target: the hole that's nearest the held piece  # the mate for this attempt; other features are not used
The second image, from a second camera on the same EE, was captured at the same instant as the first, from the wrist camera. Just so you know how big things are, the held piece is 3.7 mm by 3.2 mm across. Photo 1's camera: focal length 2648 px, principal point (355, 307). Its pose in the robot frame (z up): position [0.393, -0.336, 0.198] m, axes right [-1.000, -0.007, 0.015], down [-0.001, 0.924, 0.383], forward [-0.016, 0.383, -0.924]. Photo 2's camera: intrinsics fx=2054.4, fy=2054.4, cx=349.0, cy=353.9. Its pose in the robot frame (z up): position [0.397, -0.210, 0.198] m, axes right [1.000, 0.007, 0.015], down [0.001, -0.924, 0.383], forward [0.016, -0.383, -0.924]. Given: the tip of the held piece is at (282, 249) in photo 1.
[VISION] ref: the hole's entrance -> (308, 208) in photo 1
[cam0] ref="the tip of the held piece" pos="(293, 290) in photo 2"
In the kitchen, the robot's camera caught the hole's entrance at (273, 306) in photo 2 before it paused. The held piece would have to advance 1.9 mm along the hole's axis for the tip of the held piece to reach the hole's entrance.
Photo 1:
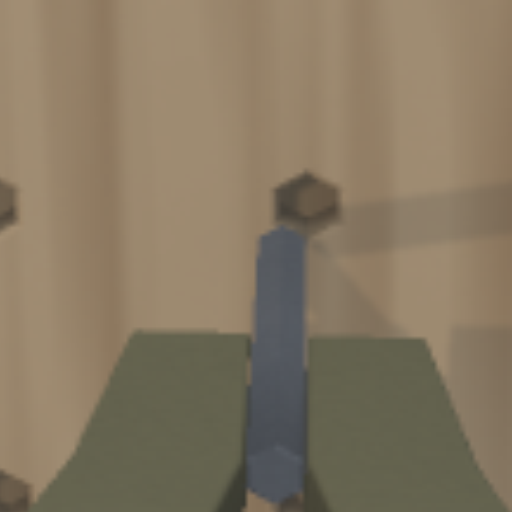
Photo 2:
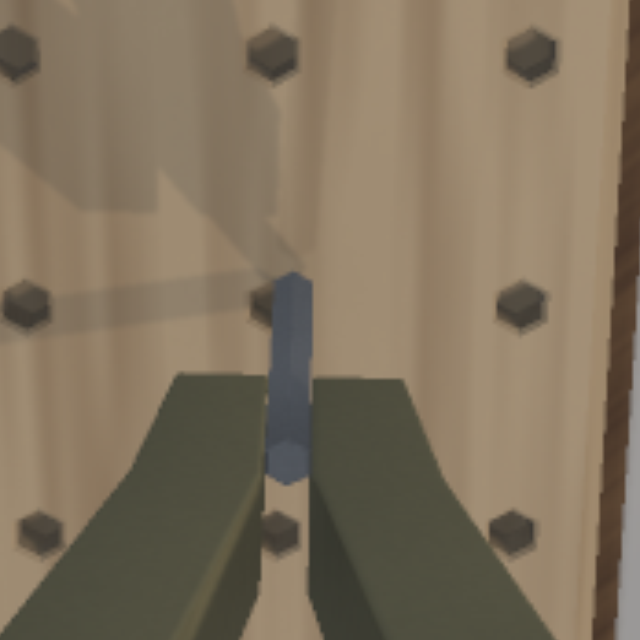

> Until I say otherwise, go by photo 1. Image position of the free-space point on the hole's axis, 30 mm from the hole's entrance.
(307, 393)
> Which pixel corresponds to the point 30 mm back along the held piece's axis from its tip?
(276, 444)
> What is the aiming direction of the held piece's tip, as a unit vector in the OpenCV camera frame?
[-0.01, -0.38, 0.92]
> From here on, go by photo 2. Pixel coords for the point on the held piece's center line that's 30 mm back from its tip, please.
(288, 439)
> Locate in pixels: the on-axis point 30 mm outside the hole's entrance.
(265, 456)
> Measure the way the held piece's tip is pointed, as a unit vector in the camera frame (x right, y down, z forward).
[-0.01, -0.38, 0.92]
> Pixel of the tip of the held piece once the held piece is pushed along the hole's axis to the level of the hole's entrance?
(293, 282)
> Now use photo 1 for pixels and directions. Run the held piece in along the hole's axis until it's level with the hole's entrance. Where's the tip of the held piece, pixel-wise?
(282, 239)
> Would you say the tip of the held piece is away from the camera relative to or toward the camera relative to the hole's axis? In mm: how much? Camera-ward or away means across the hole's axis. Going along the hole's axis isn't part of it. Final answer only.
Away, 2.3 mm
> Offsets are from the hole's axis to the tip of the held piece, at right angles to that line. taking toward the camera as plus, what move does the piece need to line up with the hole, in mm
+2.3 mm
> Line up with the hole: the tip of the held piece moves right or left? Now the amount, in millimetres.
Right, 1.7 mm
